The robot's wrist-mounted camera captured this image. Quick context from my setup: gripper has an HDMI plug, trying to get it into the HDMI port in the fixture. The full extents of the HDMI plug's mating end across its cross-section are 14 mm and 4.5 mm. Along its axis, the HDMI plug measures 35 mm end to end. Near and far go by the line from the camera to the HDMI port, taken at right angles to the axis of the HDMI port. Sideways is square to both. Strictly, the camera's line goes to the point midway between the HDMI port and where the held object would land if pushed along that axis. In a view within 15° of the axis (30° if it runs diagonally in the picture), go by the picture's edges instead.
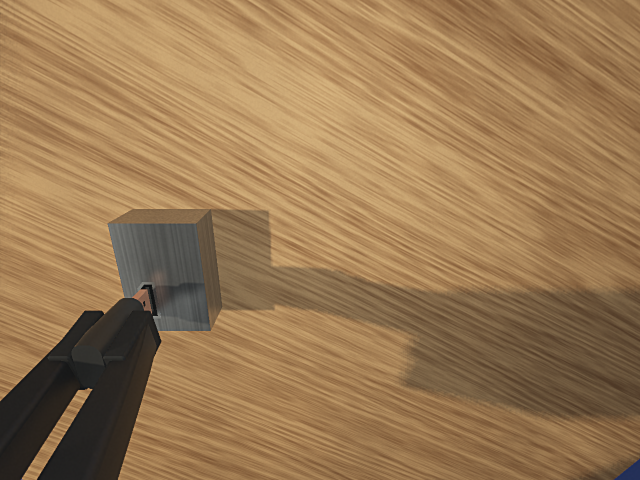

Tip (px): [145, 304]
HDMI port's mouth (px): [148, 300]
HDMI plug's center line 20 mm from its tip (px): [117, 336]
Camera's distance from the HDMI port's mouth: 15.7 cm
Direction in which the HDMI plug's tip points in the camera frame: [0.00, -0.36, 0.93]
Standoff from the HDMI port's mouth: 3 mm
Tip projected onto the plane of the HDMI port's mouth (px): [148, 300]
